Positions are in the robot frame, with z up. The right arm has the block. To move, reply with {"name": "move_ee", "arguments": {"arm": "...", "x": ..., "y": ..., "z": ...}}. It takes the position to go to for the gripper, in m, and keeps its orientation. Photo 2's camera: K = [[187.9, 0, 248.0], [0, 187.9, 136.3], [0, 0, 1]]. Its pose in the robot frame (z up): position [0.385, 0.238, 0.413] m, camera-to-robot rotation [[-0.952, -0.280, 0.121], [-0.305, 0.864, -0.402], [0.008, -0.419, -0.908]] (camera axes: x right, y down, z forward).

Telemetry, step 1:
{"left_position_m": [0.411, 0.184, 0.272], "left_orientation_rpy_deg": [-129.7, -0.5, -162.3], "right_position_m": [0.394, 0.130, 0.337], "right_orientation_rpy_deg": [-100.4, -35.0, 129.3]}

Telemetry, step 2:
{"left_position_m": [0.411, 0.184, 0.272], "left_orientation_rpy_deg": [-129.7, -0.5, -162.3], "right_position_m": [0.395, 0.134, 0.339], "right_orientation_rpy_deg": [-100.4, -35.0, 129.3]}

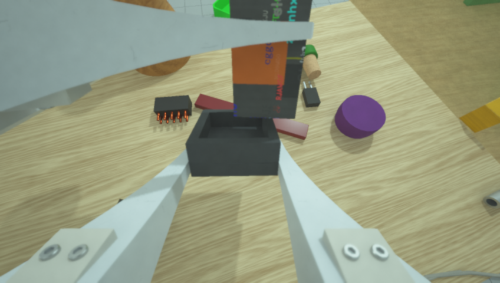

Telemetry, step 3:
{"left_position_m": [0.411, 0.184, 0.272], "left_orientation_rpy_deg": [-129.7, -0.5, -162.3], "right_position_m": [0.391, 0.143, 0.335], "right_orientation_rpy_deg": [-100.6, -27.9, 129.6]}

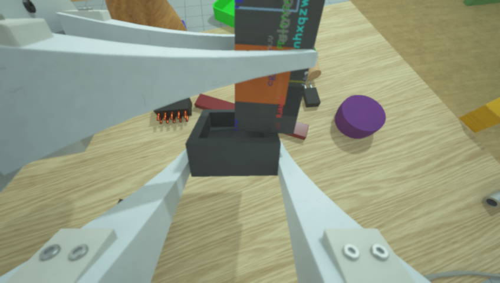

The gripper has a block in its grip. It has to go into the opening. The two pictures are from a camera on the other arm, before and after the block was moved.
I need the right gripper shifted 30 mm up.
{"name": "move_ee", "arguments": {"arm": "right", "x": 0.391, "y": 0.143, "z": 0.365}}
